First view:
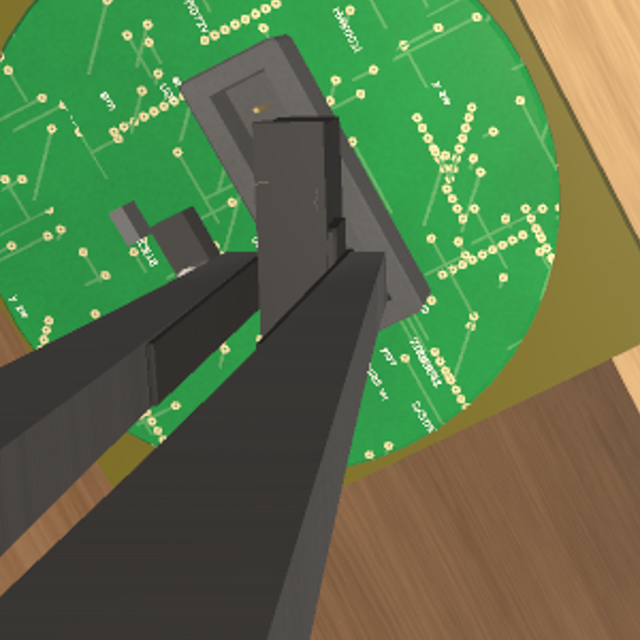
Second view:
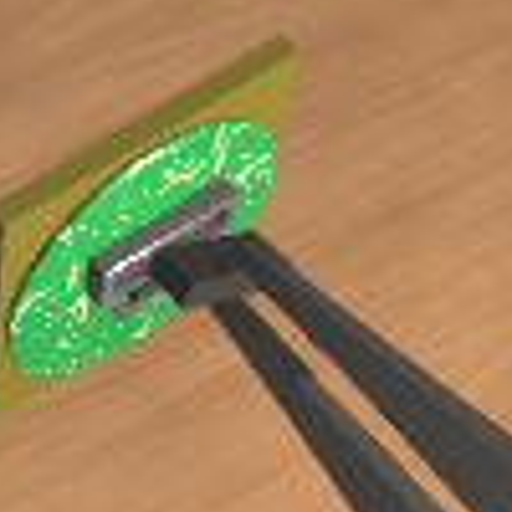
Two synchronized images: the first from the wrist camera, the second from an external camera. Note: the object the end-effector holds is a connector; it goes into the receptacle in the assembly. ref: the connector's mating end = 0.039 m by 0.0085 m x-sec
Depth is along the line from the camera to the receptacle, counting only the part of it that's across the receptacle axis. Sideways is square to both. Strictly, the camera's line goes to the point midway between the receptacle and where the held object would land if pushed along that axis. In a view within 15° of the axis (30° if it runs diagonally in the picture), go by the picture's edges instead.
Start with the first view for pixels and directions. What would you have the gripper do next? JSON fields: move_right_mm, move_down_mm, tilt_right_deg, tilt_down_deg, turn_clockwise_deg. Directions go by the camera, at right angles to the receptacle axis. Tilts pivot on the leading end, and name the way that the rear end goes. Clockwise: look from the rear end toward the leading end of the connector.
{"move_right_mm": -2.8, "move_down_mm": -6.3, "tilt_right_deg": -7, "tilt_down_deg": 3, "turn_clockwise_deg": -27}
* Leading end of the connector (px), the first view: [314, 247]
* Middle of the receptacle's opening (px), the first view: [302, 199]
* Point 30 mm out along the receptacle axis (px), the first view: [227, 254]
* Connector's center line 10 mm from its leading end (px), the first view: [301, 263]
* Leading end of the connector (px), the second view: [199, 250]
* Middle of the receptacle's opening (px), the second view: [170, 251]
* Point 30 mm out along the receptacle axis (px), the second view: [241, 327]
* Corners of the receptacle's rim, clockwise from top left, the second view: [114, 277], [229, 207], [224, 226], [111, 296]
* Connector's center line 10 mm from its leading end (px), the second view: [224, 272]
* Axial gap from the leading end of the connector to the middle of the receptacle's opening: 4 mm
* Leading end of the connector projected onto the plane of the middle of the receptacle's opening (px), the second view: [190, 240]
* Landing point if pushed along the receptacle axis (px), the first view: [322, 240]

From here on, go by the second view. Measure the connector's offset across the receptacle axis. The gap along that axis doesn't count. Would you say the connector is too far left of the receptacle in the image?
No

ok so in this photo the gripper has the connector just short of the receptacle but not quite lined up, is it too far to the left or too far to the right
too far to the right
